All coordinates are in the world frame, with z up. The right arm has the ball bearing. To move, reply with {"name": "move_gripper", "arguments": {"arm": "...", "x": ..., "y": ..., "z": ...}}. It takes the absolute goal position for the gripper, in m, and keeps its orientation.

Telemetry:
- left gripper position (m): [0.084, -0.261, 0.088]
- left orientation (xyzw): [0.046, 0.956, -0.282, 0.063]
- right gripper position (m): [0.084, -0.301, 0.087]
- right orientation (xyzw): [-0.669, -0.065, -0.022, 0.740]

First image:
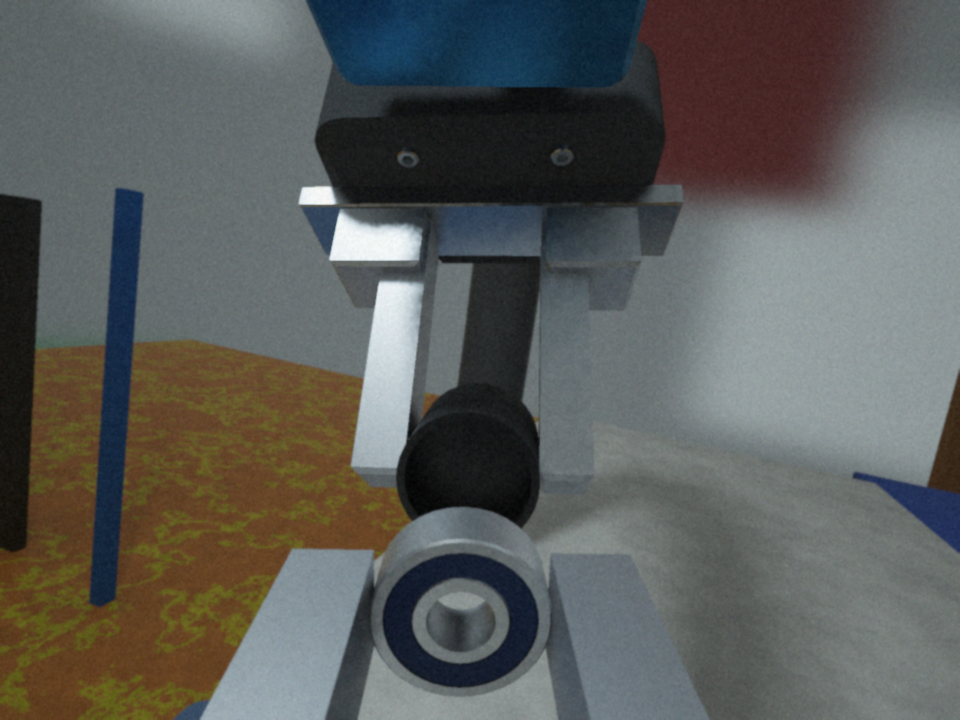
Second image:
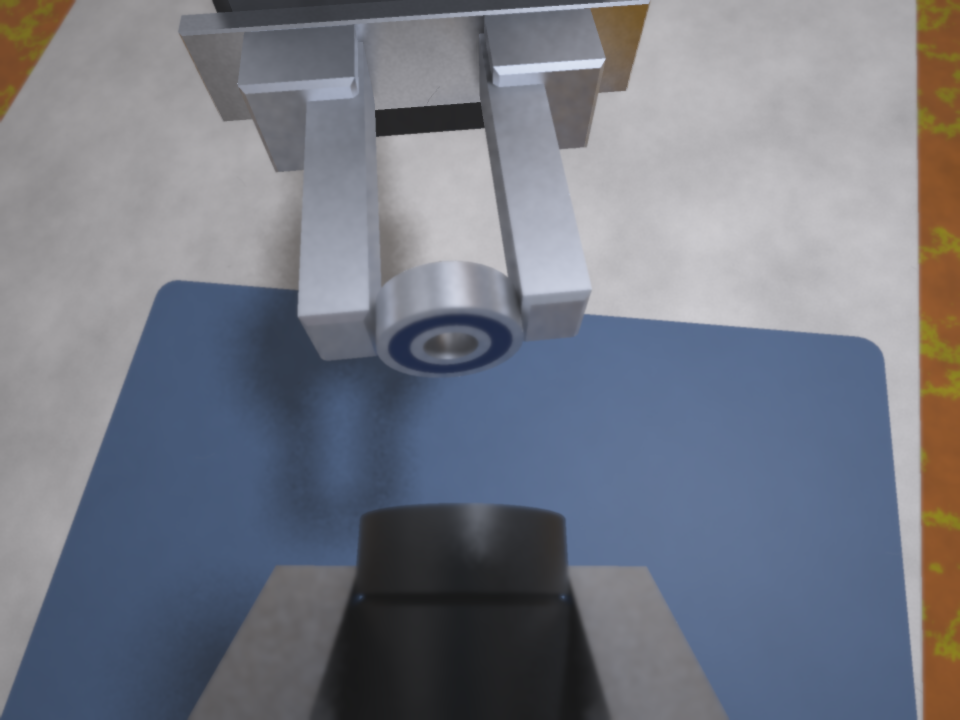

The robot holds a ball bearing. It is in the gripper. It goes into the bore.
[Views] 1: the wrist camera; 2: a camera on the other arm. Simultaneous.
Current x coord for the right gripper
0.084 m
